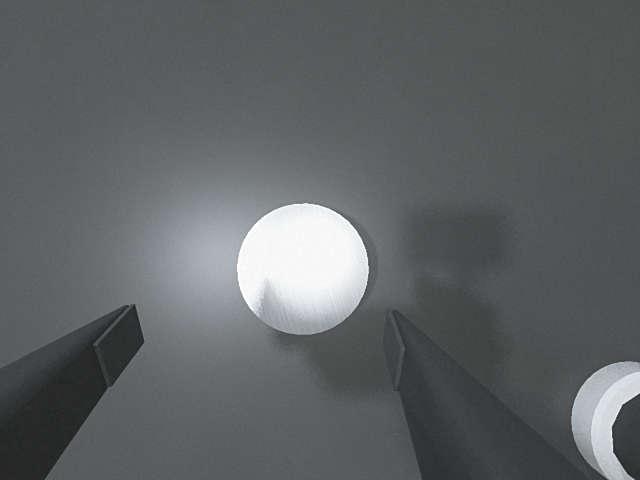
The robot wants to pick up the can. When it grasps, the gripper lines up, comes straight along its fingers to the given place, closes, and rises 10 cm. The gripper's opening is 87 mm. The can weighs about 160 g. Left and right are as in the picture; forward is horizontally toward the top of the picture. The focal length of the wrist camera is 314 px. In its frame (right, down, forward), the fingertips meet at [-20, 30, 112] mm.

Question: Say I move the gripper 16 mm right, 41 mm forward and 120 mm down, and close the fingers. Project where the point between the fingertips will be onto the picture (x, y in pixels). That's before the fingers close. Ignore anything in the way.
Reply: [312, 231]

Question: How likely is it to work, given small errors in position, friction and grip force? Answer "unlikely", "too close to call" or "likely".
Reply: unlikely
